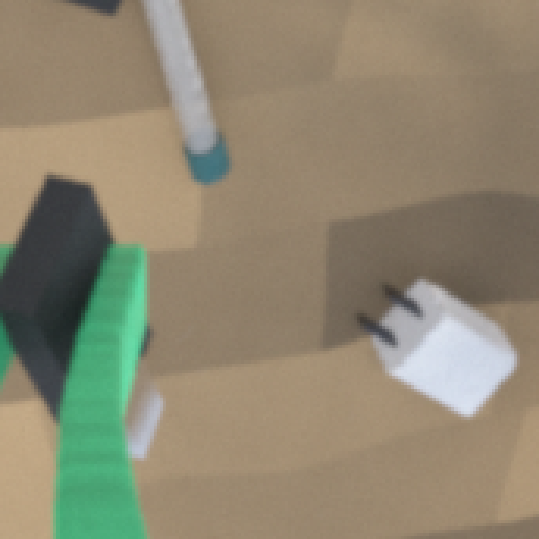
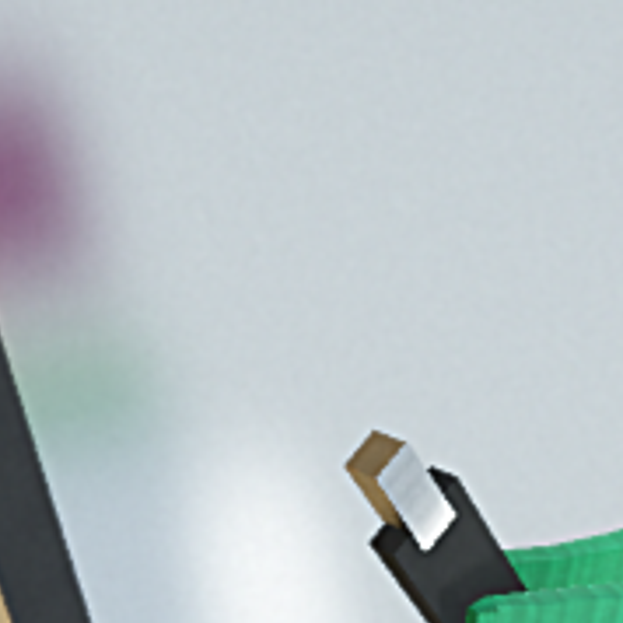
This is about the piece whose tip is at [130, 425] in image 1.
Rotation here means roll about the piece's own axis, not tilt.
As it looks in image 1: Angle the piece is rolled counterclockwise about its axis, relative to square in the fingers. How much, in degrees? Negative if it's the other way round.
-17

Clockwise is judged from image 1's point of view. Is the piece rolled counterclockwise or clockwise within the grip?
Clockwise
